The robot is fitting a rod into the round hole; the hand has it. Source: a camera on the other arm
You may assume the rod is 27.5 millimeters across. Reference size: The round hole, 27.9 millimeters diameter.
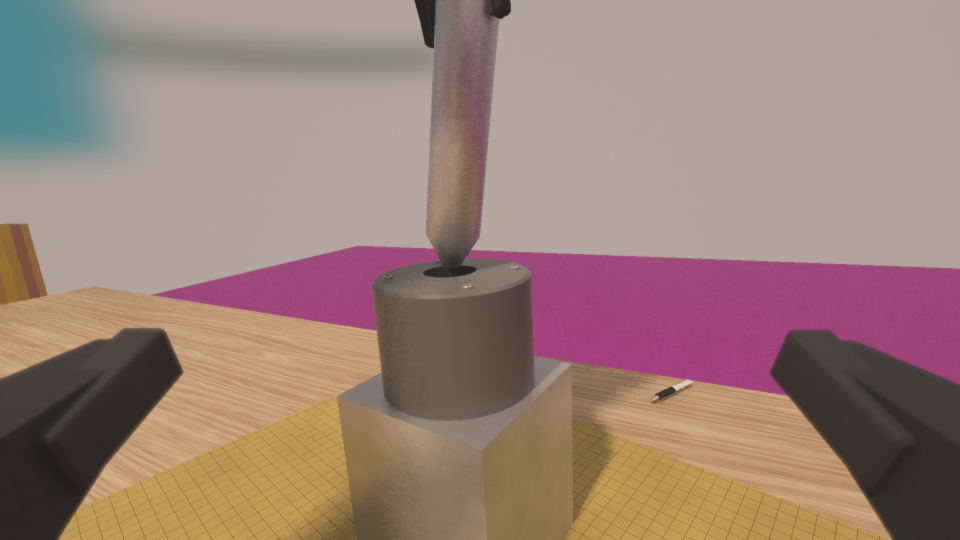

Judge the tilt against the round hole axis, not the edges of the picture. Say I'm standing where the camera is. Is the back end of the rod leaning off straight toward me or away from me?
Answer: Toward
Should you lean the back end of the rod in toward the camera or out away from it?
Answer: away
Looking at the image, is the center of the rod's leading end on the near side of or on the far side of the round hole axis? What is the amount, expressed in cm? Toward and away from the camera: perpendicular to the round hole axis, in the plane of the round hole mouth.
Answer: Can't tell exactly from this view: somewhere between 0.4 cm to the near side and 0.7 cm to the far side. I'd look again from closer, or from another side.
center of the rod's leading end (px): (450, 264)
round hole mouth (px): (449, 271)
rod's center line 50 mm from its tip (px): (457, 166)
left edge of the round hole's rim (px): (422, 272)
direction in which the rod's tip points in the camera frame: [-0.09, 0.93, 0.35]
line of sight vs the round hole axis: 78°
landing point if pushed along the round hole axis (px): (451, 270)
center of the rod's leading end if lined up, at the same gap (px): (449, 265)
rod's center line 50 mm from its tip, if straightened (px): (443, 165)
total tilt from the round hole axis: 11°
